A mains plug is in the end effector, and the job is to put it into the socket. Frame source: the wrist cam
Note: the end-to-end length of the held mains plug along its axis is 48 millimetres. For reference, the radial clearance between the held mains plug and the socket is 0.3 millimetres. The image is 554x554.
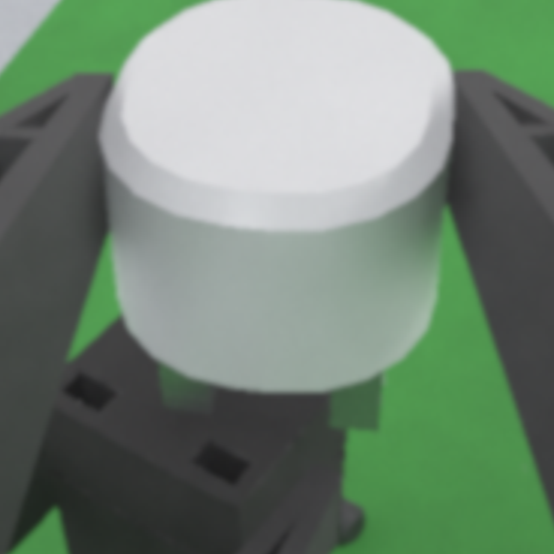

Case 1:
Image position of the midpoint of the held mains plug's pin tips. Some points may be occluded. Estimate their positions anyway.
[283, 360]

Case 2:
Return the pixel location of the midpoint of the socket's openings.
[193, 383]

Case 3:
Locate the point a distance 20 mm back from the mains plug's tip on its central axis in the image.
[282, 258]

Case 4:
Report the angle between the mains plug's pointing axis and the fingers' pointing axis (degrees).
70

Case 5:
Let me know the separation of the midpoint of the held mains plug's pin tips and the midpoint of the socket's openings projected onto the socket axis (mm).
3.8

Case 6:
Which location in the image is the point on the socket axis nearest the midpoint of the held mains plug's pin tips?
[192, 365]

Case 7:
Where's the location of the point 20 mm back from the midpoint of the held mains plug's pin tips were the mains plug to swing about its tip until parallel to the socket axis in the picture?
[285, 259]

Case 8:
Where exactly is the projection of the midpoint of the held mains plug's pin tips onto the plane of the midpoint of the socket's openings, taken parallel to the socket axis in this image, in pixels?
[282, 378]

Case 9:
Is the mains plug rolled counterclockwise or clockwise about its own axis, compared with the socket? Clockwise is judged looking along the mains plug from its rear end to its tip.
counterclockwise

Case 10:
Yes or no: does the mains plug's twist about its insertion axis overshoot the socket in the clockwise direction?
No

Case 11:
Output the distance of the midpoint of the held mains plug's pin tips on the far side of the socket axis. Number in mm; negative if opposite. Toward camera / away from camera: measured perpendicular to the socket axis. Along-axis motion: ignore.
0.8
